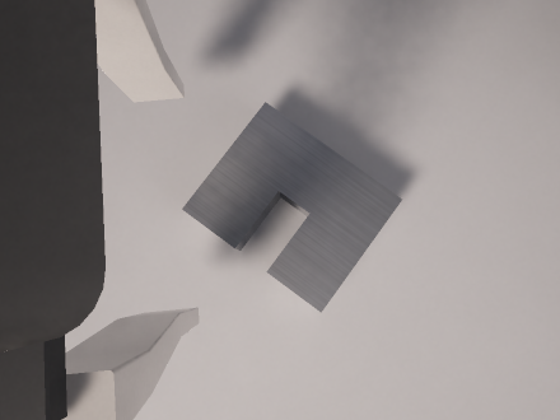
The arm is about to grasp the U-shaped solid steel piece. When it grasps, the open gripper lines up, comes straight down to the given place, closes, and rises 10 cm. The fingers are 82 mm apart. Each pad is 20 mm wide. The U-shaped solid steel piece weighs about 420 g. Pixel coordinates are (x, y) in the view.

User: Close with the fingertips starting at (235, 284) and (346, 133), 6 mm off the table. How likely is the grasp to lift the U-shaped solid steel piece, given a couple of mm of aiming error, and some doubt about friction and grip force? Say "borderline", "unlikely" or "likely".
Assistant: likely
